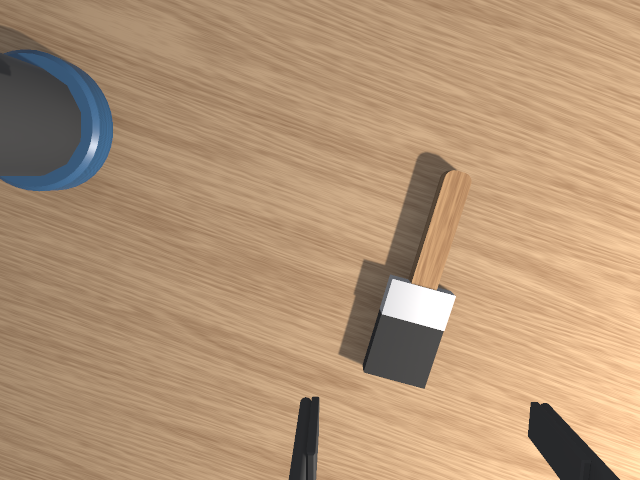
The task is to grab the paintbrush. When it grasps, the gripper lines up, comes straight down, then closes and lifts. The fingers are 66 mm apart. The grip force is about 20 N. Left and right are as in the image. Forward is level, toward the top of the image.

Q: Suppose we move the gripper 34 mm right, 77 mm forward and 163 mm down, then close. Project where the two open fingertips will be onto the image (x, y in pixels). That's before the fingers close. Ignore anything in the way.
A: (378, 173) and (477, 174)

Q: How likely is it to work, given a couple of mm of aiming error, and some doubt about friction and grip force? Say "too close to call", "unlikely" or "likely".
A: likely

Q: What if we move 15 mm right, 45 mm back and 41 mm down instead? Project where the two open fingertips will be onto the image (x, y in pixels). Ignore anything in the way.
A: (357, 458) and (513, 463)

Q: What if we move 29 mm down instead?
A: (321, 372) and (494, 376)

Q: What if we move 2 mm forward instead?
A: (319, 407) and (528, 413)

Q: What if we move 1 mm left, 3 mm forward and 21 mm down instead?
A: (318, 375) and (499, 379)

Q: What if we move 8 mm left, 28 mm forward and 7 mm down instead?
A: (294, 320) and (498, 323)

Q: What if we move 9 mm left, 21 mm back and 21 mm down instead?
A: (296, 432) and (473, 437)

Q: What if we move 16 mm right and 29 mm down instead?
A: (363, 372) and (537, 376)

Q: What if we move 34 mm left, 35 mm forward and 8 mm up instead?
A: (202, 316) and (431, 320)
